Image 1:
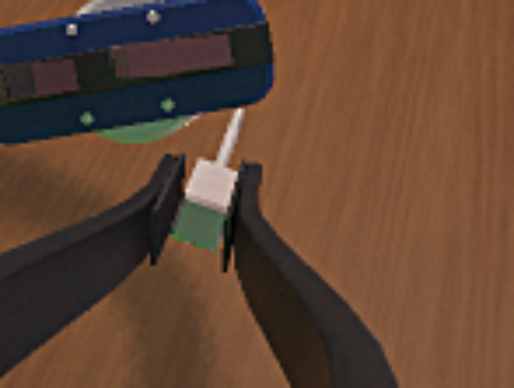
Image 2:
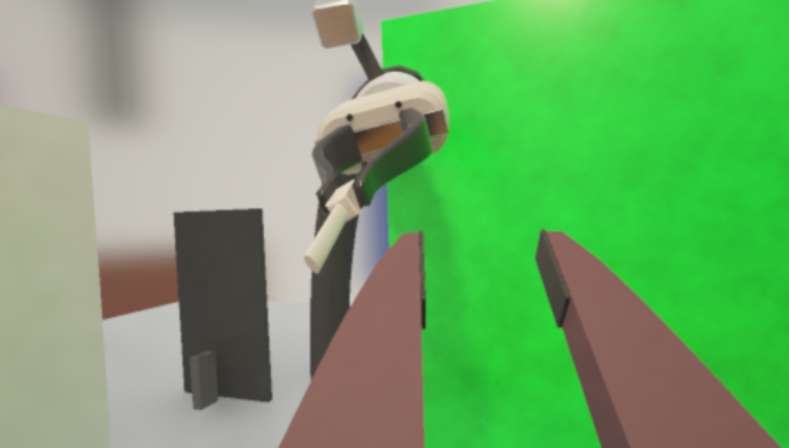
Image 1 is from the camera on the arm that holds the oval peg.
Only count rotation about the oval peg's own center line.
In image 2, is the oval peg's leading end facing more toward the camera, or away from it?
Toward
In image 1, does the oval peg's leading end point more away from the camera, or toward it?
Away
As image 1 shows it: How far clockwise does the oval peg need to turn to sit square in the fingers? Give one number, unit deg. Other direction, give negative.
-16
